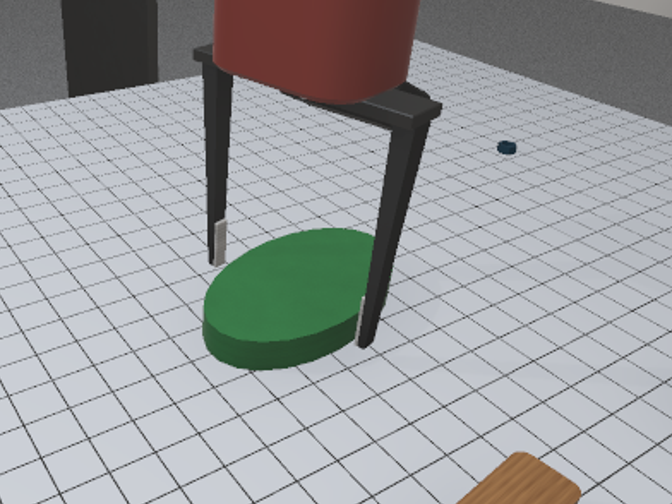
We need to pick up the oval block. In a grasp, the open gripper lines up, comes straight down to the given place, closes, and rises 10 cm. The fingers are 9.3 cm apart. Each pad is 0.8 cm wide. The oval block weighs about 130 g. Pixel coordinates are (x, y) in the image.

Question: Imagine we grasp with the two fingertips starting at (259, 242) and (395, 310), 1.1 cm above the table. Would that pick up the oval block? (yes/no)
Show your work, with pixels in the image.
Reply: Way in: clear.
The fingers overlap it by 0.7 cm from their tips.
Width at the pads: 7.3 cm
Once gripped, the pads press on it about 5° from head-on.
Weight: about 130 g
Center of mass: (301, 291), 2.0 cm horizontally from the middle of where it's gripped
The pads can hold that.
Answer: yes
